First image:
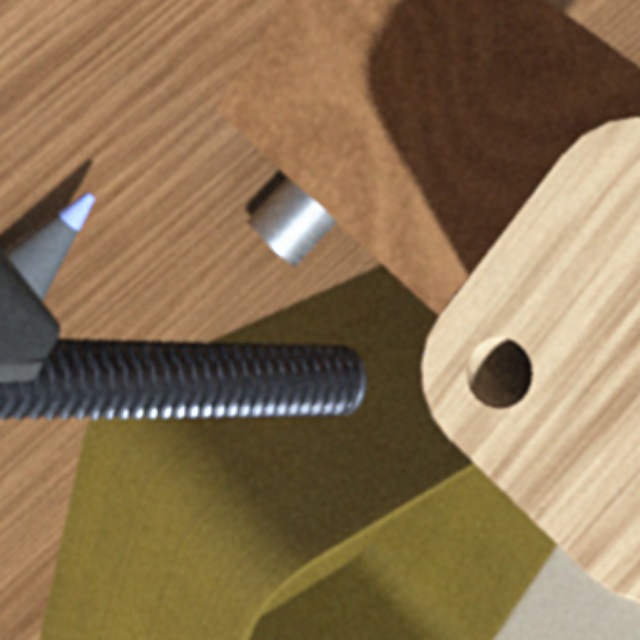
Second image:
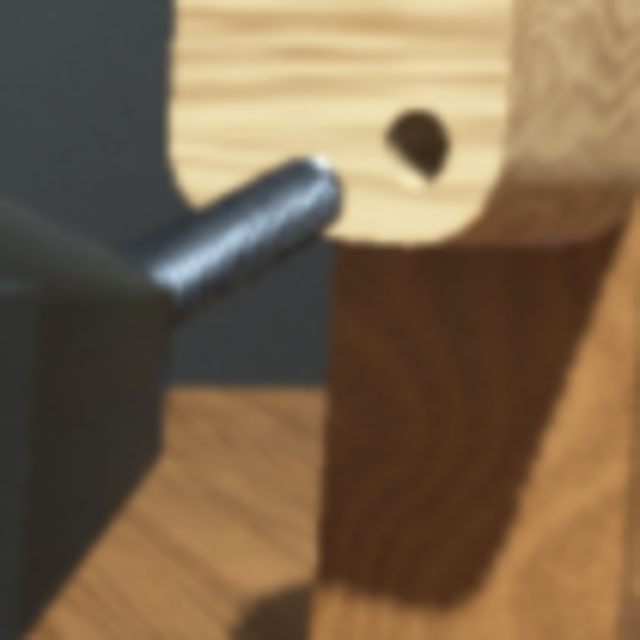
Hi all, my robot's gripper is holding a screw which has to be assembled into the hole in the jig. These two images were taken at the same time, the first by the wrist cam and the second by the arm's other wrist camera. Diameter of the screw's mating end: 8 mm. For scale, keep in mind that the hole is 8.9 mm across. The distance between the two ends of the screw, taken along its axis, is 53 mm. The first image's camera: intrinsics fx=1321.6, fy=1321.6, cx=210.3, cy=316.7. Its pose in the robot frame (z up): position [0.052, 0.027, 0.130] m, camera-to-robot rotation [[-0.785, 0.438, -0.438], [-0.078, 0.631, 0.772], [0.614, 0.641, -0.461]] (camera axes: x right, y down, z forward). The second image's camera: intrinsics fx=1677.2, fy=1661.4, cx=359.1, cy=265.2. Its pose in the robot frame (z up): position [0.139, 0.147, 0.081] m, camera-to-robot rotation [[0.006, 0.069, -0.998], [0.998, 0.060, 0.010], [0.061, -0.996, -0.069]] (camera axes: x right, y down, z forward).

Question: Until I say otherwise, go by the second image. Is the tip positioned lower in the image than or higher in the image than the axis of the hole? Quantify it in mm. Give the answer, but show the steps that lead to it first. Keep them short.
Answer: Tip at (310, 193), hole at (416, 147)
Gap along the axis ≈ 25.1 mm
Pushed straight in, it lands at (450, 197)
Its miss has a component of 47.9 px down in the image
Scale that way ≈ 9.16 px/mm
Offset = 47.9 / 9.16 = 5.2 mm
So: lower, 5.2 mm

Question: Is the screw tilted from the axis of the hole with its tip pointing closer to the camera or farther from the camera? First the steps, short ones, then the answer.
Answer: Tip at (310, 193)
20 mm back along its center line: (207, 253)
If it were straight, that would be at (169, 190)
The difference has a component of 32.7 px closer to the camera
At about 8.86 px/mm, that's 32.7 / 8.86 = 3.7 mm
Its rear end leans asin(3.7 / 20) = 11° that way, so its tip points farther from the camera
So: farther

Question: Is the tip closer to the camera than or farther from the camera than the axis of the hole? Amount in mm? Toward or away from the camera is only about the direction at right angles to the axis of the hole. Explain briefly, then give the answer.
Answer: The second image: tip at (310, 193), hole at (416, 147)
The first image: tip at (344, 380), hole at (498, 372)
Let g be the gap along the axis, d the offset away from the second image's camera, and s the offset downward in the second image
s ≈ 5.2 mm
In the second image it looks 9.8 mm out along the axis: 0.55 g + 0.83 d - 0.02 s = 9.8
In the first image it looks 16.7 mm out along the axis: 0.41 g - 0.62 d + 0.67 s = 16.7
Solving: g = 25.1 mm, d = -4.7 mm
So: closer, 4.7 mm

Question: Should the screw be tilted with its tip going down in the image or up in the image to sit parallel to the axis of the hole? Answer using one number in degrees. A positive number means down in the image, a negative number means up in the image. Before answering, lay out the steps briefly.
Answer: Tip at (310, 193)
20 mm back along its center line: (207, 253)
If it were straight, that would be at (169, 190)
The difference has a component of 60.6 px down in the image
At about 11.59 px/mm, that's 60.6 / 11.59 = 5.2 mm
Its rear end leans asin(5.2 / 20) = 15° that way, so its tip points up in the image
So: +15
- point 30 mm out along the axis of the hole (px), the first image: (379, 378)
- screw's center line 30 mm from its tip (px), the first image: (111, 378)
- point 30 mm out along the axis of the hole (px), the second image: (240, 136)
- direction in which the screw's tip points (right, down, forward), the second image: [0.41, -0.29, 0.86]
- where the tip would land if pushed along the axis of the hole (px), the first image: (446, 375)

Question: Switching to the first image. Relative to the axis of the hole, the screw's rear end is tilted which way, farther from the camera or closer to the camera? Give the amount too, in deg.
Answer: farther, 18°

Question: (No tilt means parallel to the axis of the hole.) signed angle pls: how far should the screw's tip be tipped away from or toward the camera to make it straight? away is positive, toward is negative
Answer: +18°
